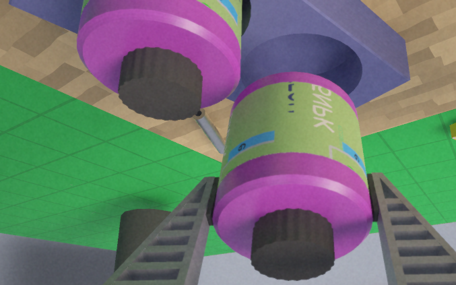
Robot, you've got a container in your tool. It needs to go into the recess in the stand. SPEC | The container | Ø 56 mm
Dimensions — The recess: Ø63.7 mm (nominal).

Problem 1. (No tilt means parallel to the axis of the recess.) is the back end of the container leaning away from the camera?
no
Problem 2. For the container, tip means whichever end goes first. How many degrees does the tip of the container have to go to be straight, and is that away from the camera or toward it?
20°, toward the camera
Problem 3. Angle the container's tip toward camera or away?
toward
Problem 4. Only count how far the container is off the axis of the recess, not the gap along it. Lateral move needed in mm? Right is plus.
4.3 mm
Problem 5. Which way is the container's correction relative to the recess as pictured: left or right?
Right
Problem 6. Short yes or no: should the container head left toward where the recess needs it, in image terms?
No
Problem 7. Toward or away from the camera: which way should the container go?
Away from the camera
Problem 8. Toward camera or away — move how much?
20.5 mm away from the camera.
